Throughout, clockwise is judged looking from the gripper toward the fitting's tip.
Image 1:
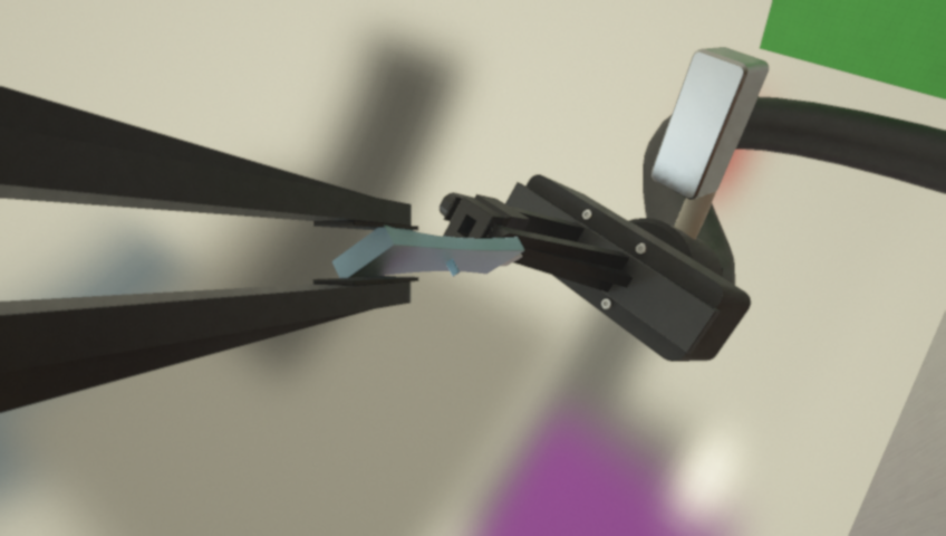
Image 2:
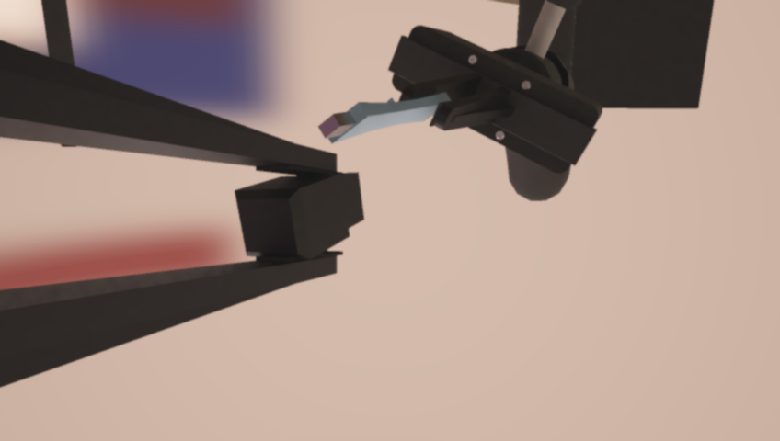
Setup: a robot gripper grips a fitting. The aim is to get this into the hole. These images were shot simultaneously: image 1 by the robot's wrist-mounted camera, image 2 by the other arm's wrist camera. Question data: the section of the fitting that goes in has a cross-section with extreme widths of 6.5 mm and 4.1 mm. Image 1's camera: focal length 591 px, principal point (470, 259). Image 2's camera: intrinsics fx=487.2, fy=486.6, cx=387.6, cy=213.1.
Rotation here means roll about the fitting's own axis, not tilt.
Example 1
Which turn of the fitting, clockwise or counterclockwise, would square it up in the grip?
Clockwise
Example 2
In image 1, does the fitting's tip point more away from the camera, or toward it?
Away
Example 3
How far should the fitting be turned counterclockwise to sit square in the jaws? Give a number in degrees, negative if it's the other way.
-31
